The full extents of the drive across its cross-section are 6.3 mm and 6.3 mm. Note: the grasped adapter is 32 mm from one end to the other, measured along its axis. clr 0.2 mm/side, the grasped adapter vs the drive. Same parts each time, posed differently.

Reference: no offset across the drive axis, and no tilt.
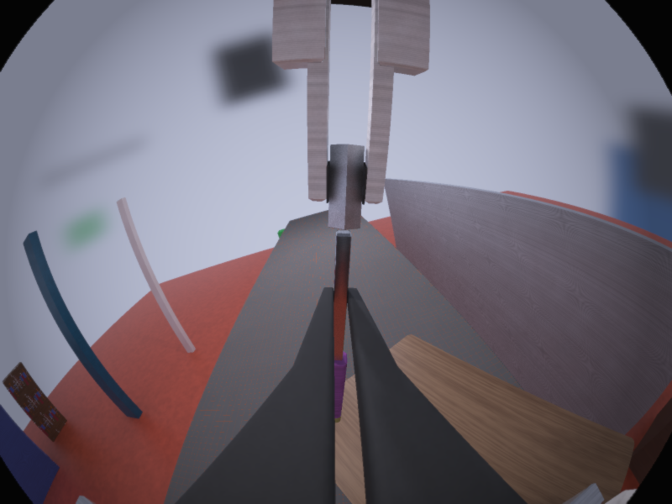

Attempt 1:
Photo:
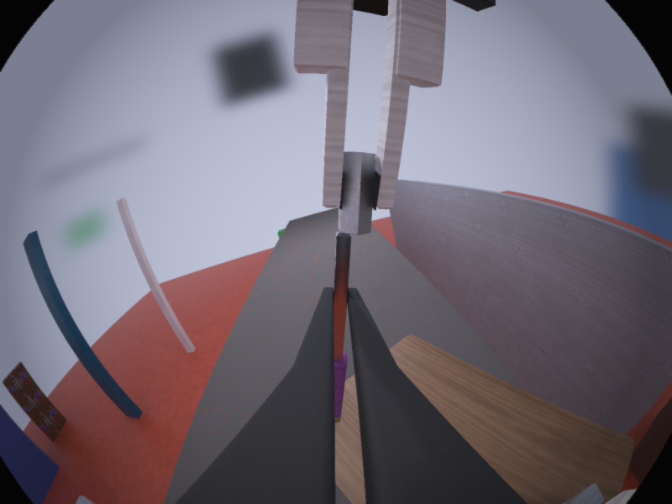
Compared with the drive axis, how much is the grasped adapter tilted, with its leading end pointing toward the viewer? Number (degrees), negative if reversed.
0
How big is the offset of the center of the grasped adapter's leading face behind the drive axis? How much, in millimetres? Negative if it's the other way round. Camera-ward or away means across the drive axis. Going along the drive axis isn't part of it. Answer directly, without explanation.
2.4
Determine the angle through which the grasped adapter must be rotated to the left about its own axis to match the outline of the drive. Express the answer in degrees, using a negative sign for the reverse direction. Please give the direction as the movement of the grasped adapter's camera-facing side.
7
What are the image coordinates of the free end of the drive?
[343, 231]
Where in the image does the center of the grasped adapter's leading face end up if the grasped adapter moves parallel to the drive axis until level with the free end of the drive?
[353, 231]

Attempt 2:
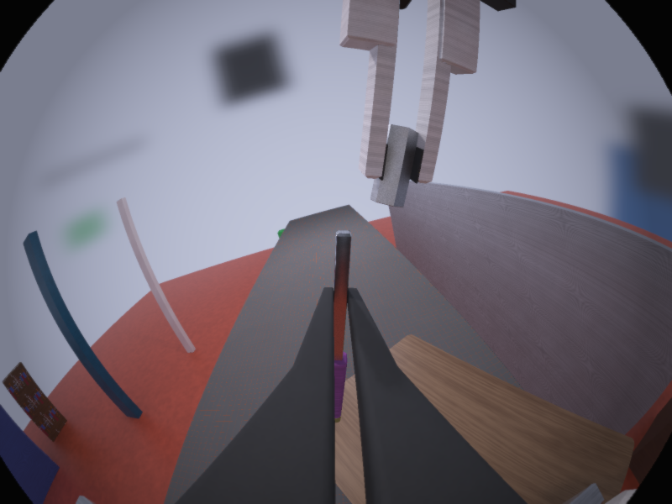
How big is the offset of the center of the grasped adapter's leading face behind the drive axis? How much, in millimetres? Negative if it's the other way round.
6.0
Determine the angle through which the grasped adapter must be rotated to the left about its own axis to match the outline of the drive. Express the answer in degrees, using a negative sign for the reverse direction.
11
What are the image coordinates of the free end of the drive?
[343, 231]
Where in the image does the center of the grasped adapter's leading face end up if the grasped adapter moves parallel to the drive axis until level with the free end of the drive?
[384, 231]

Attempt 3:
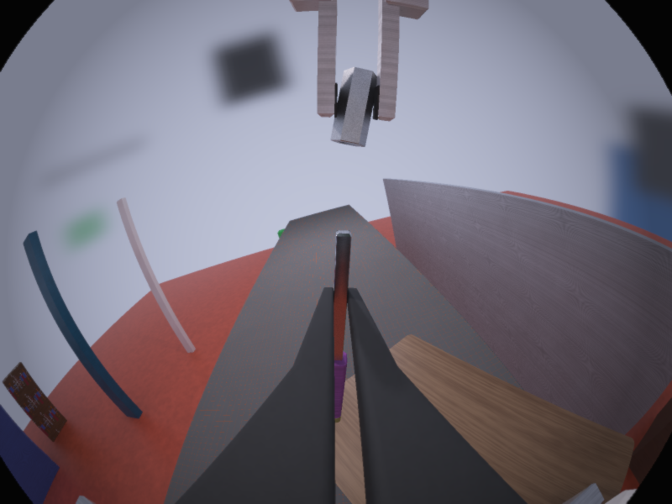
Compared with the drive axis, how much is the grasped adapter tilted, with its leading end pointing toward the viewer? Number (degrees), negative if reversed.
0
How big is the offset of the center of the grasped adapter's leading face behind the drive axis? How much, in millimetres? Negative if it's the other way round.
6.2
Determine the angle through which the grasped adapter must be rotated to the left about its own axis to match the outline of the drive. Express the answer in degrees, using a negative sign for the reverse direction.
-26
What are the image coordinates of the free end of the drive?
[343, 231]
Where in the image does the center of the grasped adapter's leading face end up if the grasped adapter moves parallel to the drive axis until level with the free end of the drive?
[344, 228]

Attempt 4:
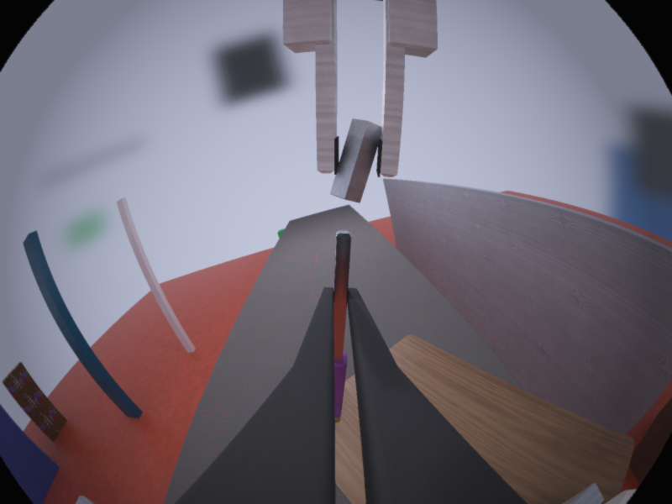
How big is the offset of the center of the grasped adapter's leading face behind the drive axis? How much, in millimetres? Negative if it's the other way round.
4.4
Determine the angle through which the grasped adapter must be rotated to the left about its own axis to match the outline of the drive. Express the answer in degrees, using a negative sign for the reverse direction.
-5
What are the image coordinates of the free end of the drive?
[343, 231]
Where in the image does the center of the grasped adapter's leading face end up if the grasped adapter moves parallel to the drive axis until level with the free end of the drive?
[344, 229]

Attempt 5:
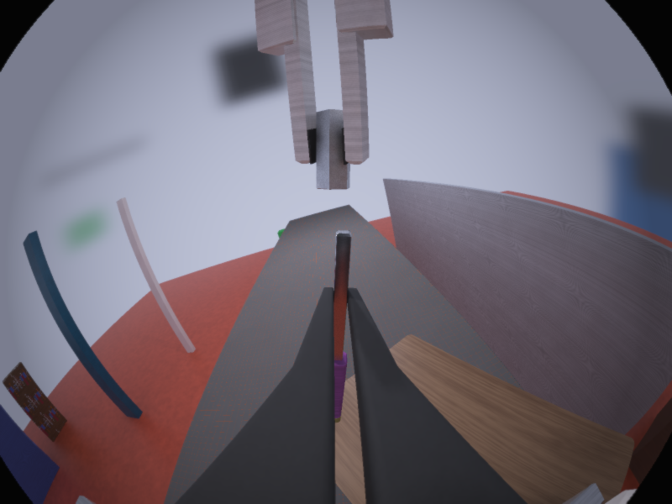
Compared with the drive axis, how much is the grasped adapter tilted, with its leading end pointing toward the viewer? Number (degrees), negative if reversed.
1
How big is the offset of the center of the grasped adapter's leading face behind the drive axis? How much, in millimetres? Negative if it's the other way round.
5.7
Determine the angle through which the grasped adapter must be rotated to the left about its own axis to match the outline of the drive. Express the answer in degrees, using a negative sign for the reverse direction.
-11
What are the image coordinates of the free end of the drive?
[343, 231]
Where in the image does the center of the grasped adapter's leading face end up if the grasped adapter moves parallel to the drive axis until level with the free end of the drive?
[332, 228]

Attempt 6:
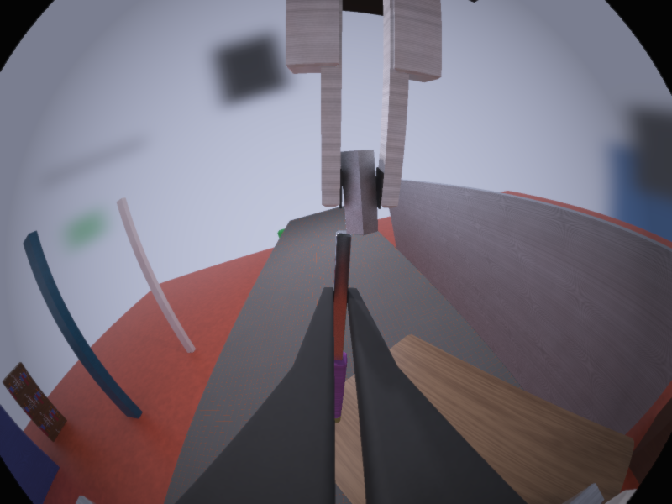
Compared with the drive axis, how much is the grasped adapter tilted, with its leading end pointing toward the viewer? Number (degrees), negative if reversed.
-3
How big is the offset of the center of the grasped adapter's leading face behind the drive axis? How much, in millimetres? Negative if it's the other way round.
0.9
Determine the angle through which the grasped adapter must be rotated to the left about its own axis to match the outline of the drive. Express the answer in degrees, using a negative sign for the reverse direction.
0
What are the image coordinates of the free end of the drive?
[343, 231]
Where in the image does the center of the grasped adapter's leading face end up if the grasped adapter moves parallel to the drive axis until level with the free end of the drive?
[361, 232]

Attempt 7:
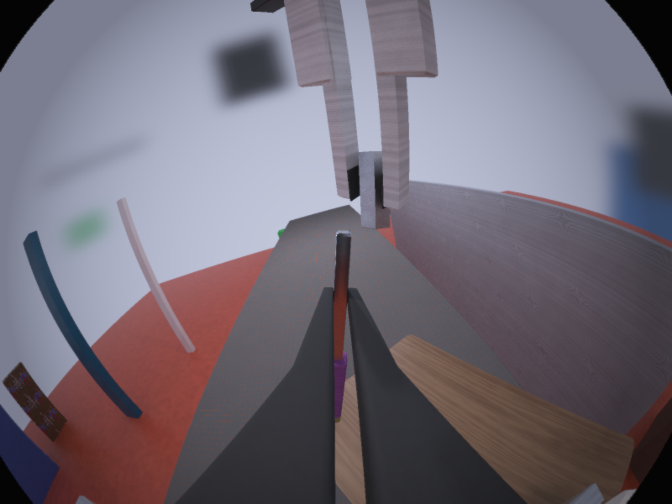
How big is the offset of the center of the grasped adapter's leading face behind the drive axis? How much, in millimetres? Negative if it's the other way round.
9.6
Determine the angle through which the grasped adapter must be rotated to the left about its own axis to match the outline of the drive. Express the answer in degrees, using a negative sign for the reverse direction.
-9
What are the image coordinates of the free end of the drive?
[343, 231]
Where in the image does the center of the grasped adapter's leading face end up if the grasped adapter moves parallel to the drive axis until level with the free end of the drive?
[375, 228]
